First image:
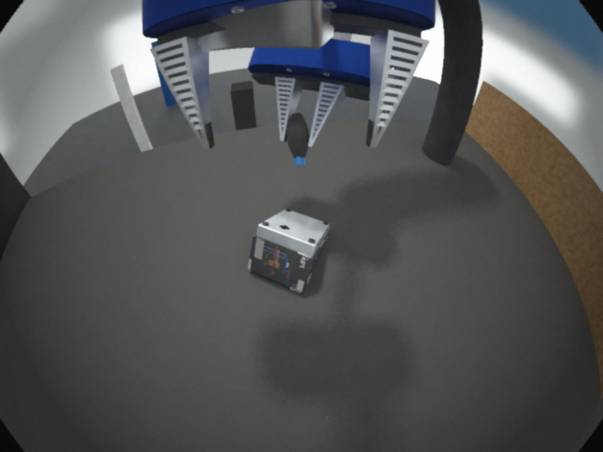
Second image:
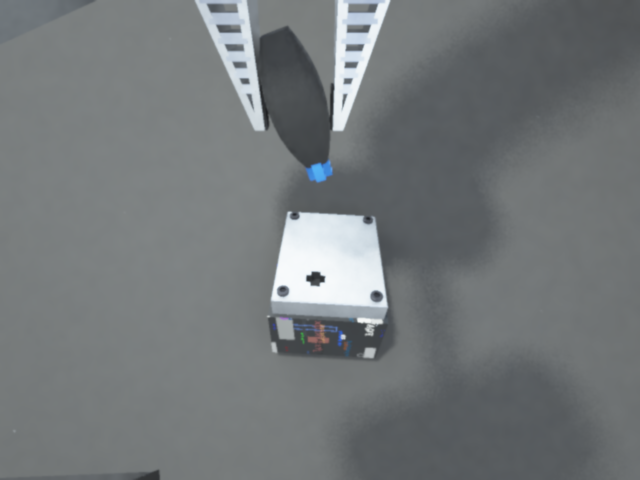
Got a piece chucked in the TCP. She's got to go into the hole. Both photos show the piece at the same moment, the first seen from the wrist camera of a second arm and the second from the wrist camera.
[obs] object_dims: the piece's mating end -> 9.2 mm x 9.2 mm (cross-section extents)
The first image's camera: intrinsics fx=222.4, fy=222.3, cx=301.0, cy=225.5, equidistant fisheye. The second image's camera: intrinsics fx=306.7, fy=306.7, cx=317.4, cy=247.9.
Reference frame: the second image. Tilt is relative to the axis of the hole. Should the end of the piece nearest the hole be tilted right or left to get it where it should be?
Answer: left

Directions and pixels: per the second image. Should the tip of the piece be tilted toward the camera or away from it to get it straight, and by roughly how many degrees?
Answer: Away from the camera, 2°

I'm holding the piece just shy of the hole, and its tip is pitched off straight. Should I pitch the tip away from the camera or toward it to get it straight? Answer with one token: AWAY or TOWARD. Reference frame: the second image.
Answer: AWAY
